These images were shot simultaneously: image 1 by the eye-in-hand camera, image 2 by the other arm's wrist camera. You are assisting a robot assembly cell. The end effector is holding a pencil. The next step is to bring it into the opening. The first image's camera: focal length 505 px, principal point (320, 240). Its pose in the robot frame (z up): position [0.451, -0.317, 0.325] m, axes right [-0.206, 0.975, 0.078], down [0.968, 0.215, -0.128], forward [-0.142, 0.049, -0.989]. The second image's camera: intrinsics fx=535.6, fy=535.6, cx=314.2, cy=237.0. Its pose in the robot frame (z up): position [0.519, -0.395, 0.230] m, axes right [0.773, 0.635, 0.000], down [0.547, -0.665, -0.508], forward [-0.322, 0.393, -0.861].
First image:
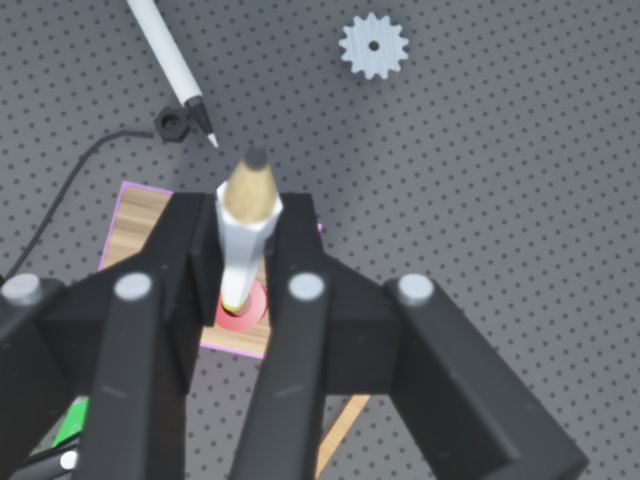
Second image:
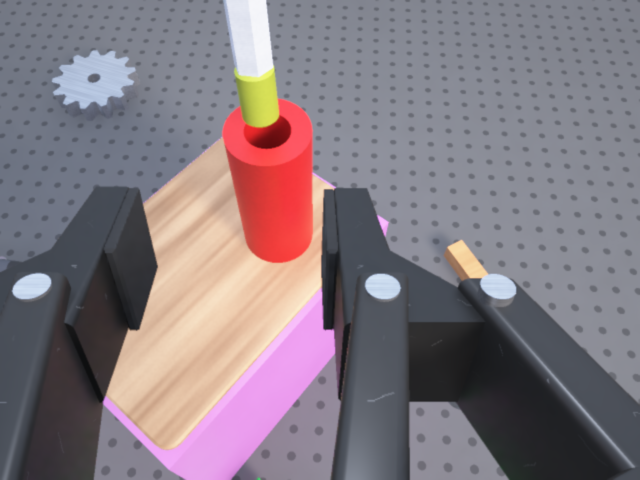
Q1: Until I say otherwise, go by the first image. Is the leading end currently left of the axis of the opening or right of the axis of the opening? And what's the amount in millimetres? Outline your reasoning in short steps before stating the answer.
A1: Leading end at (233, 299), opening at (236, 301)
Gap along the axis ≈ 4.6 mm
Pushed straight in, it lands at (234, 299)
Its miss has a component of 2.0 px left
Scale that way ≈ 2.66 px/mm
Offset = 2.0 / 2.66 = 0.8 mm
Answer: 0.8 mm left
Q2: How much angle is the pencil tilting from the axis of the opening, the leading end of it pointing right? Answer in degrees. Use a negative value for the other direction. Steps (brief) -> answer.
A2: Leading end at (233, 299)
50 mm back along its center line: (236, 279)
If it were straight, that would be at (216, 297)
The difference has a component of 19.3 px right
At about 3.69 px/mm, that's 19.3 / 3.69 = 5.2 mm
Its back end leans asin(5.2 / 50) = 6° that way, so its leading end points left
Answer: -6
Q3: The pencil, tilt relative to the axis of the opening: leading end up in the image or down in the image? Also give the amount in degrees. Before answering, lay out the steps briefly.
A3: Leading end at (233, 299)
50 mm back along its center line: (236, 279)
If it were straight, that would be at (216, 297)
The difference has a component of 17.3 px up in the image
At about 3.67 px/mm, that's 17.3 / 3.67 = 4.7 mm
Its back end leans asin(4.7 / 50) = 5° that way, so its leading end points down in the image
Answer: 5 degrees down
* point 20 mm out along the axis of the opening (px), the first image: (231, 301)
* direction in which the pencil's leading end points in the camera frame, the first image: [-0.18, 0.22, 0.96]
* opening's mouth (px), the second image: (267, 130)
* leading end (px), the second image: (261, 118)
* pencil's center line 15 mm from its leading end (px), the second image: (253, 62)
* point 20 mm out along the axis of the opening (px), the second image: (260, 66)
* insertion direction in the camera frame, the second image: [0.00, 0.51, 0.86]
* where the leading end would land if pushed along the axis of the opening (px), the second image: (262, 131)
